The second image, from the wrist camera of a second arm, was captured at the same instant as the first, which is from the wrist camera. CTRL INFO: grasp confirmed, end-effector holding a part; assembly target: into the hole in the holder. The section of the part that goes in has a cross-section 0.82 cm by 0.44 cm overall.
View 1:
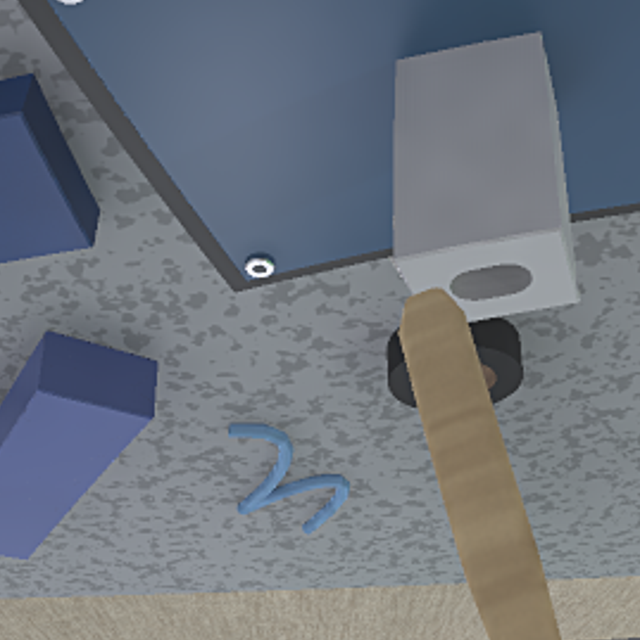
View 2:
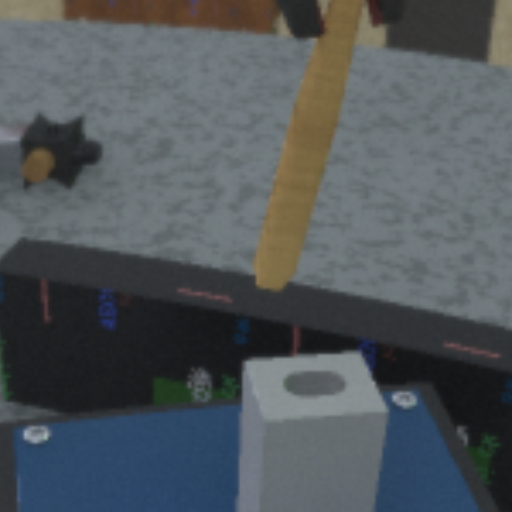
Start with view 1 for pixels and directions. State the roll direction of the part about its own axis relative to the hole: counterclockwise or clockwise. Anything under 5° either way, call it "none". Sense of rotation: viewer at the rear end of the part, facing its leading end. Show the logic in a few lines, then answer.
Across its leading end, its midline runs from (405, 304) to (444, 290)
Matched to the hole, that would run from (405, 304) to (444, 290)
So it's rolled about 0°
Answer: none
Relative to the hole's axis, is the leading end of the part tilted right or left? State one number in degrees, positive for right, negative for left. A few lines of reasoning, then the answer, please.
Leading end at (424, 297)
30 mm back along its center line: (488, 520)
If it were straight, that would be at (438, 533)
The difference has a component of 51.1 px right
At about 9.31 px/mm, that's 51.1 / 9.31 = 5.5 mm
Its rear end leans asin(5.5 / 30) = 11° that way, so its leading end points left
Answer: -11
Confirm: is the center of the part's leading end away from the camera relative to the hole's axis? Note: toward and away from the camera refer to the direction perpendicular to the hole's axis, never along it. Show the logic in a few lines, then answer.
View 1: leading end at (424, 297), hole at (491, 282)
View 2: leading end at (269, 285), hole at (314, 383)
Let g be the gap along the axis, d the offset away from view 1's camera, and s the offset to the right in view 1
s ≈ -8.6 mm
In view 1 it looks 1.0 mm out along the axis: 0.83 g + 0.56 d + 0.02 s = 1.0
In view 2 it looks 17.5 mm out along the axis: 0.82 g - 0.57 d + 0.05 s = 17.5
Solving: g = 11.5 mm, d = -14.9 mm
Answer: No
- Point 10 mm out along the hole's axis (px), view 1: (495, 344)
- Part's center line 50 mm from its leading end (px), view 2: (337, 35)
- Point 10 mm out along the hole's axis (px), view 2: (318, 337)
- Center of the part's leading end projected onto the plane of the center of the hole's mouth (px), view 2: (266, 337)
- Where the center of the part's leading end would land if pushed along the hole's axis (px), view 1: (422, 222)
